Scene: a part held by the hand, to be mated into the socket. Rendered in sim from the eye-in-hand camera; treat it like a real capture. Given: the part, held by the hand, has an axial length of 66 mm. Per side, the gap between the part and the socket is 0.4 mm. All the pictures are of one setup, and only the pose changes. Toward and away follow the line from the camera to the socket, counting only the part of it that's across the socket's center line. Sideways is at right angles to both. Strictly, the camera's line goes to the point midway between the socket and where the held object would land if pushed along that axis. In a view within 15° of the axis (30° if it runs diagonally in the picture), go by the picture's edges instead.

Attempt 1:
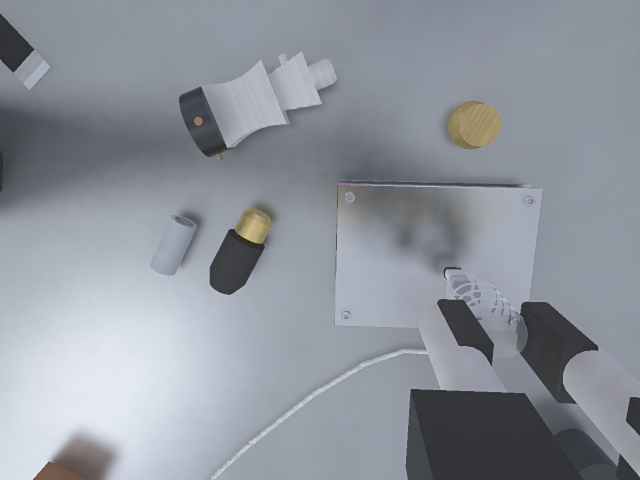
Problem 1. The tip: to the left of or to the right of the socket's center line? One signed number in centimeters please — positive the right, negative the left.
0.00
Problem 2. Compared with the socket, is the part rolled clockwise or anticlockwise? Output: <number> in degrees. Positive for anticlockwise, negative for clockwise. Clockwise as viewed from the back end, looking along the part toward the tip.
0
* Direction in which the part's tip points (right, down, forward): [0.04, -0.23, 0.97]
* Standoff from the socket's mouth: 0.18 cm

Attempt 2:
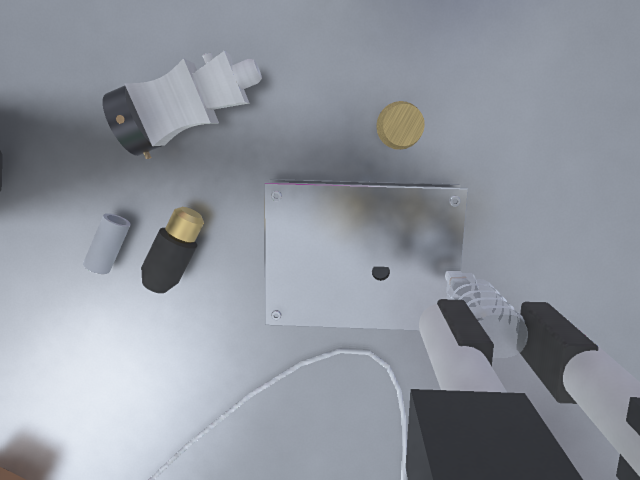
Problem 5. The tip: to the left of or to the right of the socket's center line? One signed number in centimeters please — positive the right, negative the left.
2.81
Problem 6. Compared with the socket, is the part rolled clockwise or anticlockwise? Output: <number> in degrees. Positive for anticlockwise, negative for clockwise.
3
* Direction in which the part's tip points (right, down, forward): [0.04, -0.21, 0.98]
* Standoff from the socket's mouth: 0.09 cm
